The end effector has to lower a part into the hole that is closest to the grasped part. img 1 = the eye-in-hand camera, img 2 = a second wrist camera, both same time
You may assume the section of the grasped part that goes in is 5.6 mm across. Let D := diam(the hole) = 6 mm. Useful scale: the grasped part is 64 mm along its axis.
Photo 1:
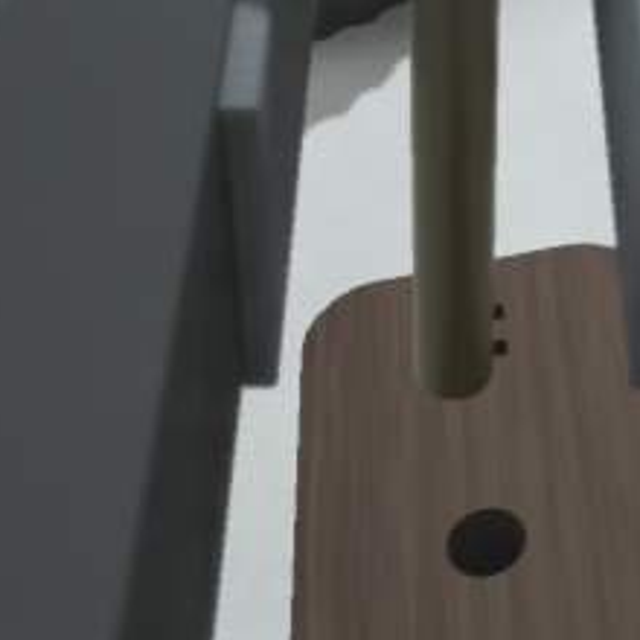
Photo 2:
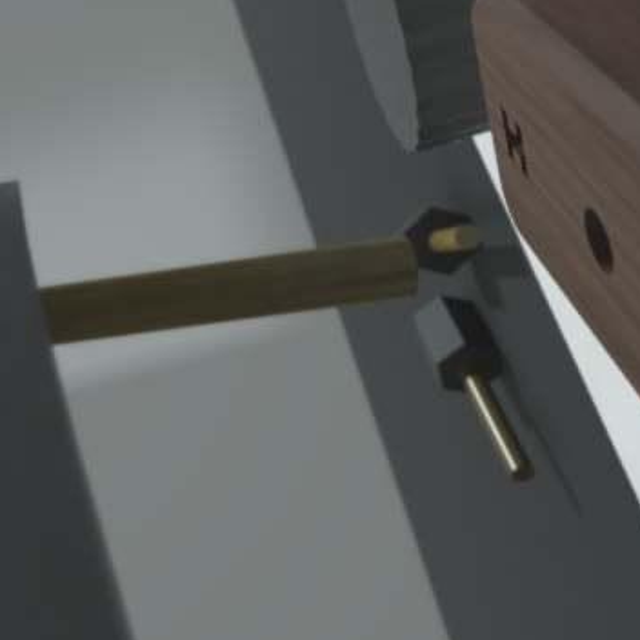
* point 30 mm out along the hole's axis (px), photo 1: [393, 238]
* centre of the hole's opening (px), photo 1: [485, 542]
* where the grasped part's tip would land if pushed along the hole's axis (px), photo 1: [495, 509]

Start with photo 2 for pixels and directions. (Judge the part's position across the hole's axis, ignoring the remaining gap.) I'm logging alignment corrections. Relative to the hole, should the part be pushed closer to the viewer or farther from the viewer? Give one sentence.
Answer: It should be pushed closer to the viewer.

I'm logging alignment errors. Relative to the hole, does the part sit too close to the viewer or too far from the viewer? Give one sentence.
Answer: It sits too far from the viewer.

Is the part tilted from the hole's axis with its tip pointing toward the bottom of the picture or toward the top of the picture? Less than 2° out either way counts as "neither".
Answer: down

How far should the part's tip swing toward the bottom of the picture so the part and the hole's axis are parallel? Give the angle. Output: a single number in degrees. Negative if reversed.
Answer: -8
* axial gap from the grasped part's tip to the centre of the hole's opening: 14.9 mm

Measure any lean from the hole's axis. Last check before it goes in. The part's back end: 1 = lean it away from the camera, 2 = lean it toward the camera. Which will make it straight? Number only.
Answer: 1

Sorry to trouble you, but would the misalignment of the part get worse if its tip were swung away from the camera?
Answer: Yes
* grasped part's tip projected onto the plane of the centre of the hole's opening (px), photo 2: [584, 217]
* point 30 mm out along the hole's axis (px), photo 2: [248, 336]
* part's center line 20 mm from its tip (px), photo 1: [453, 160]
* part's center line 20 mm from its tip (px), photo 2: [184, 297]
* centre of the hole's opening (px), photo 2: [598, 241]

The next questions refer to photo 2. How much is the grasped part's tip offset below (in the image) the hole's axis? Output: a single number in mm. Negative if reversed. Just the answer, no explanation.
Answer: -2.2
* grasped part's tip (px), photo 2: [407, 266]
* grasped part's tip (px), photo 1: [453, 368]

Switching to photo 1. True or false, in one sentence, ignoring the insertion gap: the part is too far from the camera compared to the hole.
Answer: True, it is too far from the camera.

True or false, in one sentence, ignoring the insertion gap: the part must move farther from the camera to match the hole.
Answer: False, it must not move farther from the camera.
